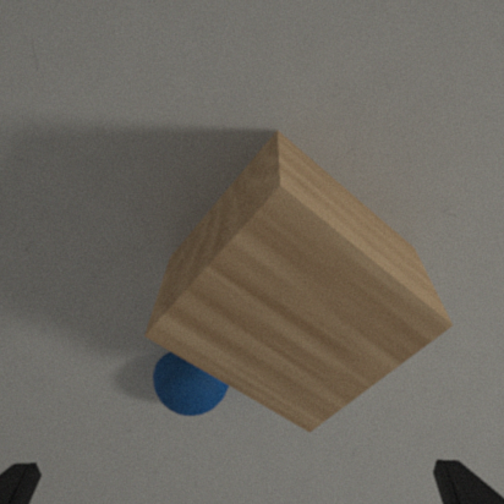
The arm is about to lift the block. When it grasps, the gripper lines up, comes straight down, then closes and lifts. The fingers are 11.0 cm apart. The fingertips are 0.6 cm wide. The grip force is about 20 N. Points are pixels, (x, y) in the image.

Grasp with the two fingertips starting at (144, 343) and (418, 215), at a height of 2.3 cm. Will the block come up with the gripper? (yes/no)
yes
